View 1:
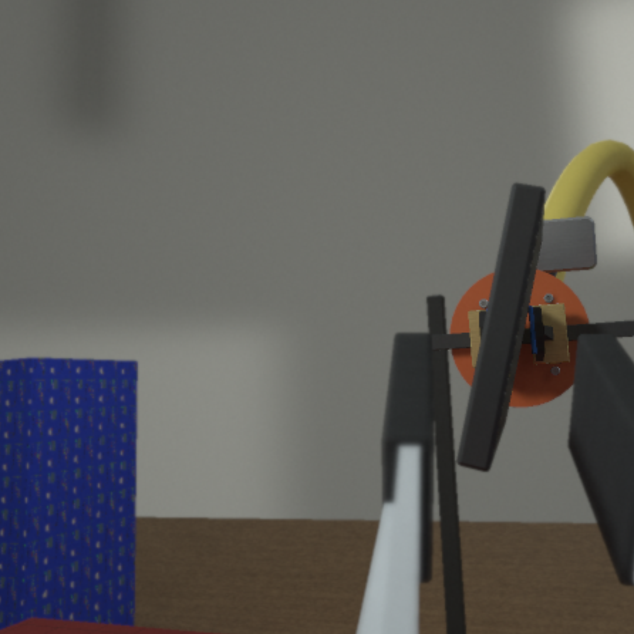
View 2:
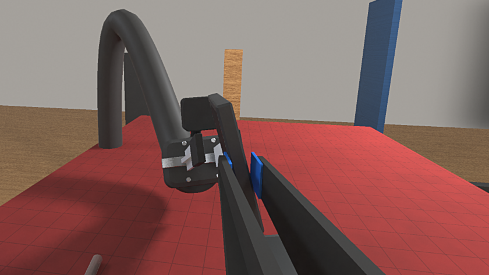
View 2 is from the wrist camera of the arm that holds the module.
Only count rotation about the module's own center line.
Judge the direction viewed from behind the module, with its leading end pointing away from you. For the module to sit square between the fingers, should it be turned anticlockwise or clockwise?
clockwise
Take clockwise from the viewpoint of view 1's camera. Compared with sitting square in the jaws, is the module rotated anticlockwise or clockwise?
clockwise
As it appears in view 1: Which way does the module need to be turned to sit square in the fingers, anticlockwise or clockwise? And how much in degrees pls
anticlockwise, 16°
